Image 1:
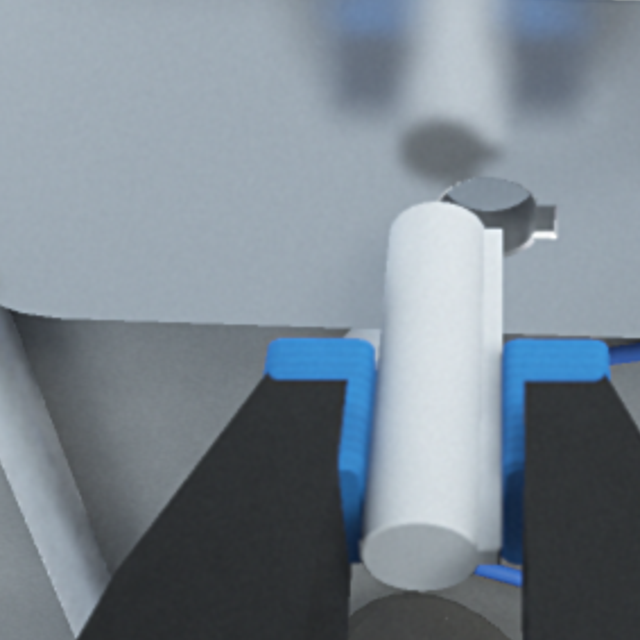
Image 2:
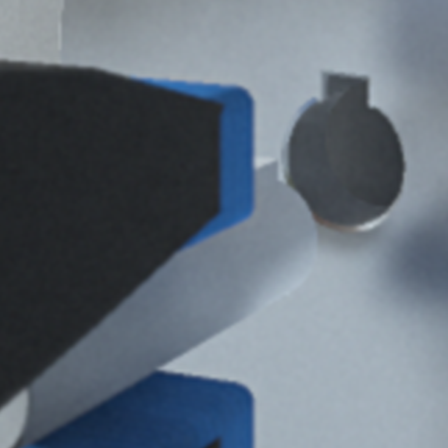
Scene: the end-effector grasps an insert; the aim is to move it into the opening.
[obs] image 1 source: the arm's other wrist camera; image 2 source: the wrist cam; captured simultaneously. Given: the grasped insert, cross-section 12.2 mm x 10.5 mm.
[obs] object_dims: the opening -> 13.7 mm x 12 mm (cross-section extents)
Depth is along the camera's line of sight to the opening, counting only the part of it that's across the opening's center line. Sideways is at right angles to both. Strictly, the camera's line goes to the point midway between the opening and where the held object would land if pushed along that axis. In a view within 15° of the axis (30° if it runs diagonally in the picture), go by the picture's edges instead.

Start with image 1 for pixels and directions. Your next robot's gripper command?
Turn the insert 2° clockwise, as seen from its rear end. Shift the insert 5 mm to the right and 4 mm away from the viewer. Then push it straight in.
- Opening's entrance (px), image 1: (487, 219)
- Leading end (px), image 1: (438, 236)
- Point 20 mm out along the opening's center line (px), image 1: (485, 352)
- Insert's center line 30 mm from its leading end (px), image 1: (425, 463)
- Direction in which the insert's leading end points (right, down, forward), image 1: [0.00, -0.62, 0.78]
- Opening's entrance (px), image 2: (343, 161)
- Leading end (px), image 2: (266, 235)
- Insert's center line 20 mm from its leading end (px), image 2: (136, 301)
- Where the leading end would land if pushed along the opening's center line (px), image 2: (304, 215)
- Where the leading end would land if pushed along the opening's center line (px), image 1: (440, 193)
